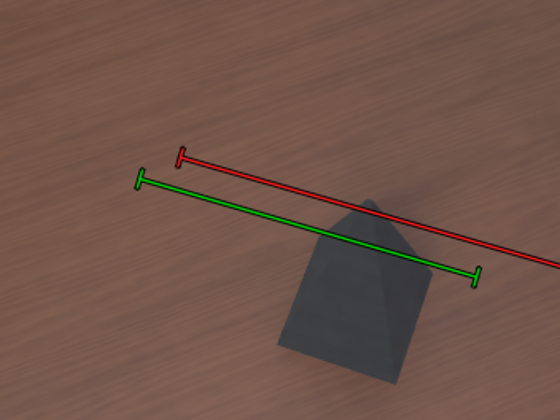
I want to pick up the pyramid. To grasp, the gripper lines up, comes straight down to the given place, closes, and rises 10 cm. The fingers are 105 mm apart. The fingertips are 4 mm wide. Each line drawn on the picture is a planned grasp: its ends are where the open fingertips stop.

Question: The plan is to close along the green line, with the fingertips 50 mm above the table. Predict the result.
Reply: It's held firmly, and lifts cleanly.
